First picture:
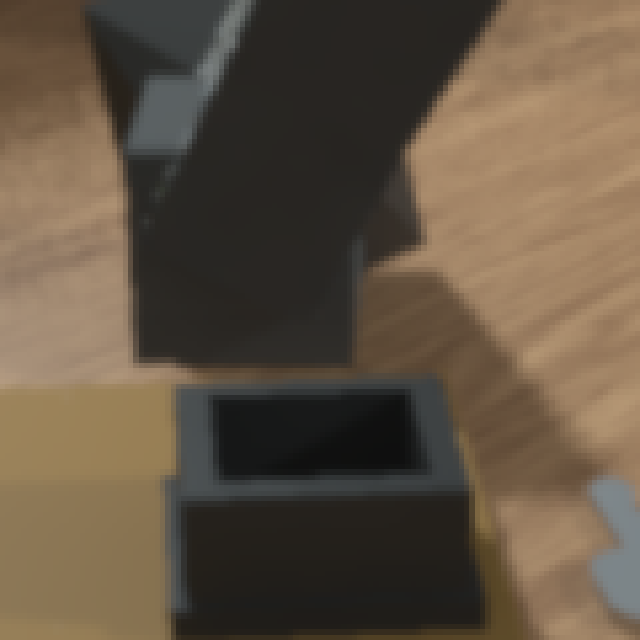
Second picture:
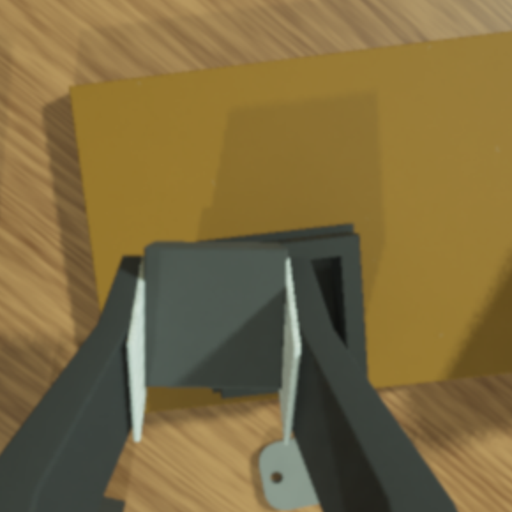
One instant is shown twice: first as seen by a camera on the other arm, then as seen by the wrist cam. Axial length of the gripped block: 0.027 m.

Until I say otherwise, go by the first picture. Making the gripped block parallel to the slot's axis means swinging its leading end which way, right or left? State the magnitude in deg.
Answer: 0°
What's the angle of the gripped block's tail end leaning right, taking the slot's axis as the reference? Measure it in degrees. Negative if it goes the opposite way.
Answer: 0
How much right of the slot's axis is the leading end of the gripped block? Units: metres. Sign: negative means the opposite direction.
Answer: -0.008
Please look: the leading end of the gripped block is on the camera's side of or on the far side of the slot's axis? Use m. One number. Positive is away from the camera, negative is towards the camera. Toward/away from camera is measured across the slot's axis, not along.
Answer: -0.020
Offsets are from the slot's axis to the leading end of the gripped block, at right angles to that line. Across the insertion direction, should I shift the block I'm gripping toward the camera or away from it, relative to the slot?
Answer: I should shift it away from the camera.
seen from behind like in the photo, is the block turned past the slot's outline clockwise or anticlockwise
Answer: clockwise
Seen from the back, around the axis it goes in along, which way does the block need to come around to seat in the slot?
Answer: Counterclockwise
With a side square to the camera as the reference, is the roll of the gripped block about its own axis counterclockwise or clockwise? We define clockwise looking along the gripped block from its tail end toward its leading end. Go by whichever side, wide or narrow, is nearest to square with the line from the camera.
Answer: clockwise
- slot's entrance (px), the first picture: (316, 433)
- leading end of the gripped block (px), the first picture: (251, 323)
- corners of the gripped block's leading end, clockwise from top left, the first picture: (160, 280), (358, 282), (350, 368), (137, 366)
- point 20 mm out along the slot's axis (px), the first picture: (315, 298)
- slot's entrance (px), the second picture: (289, 318)
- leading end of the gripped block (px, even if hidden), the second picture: (214, 302)
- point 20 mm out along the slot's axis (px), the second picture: (300, 330)
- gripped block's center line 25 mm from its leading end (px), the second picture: (214, 317)
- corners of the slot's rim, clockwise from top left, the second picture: (227, 268), (341, 255), (348, 366), (238, 378)
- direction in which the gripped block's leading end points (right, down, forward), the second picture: [0.05, -0.22, 0.97]
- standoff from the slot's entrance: 0.025 m
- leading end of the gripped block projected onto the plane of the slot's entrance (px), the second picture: (210, 290)
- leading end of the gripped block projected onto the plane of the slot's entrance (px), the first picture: (255, 497)
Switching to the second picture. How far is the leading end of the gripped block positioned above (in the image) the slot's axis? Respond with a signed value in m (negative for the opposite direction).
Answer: 0.007
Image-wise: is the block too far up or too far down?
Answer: Too far up
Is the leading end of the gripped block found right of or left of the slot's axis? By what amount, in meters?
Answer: left, 0.021 m
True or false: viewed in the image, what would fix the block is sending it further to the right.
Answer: True
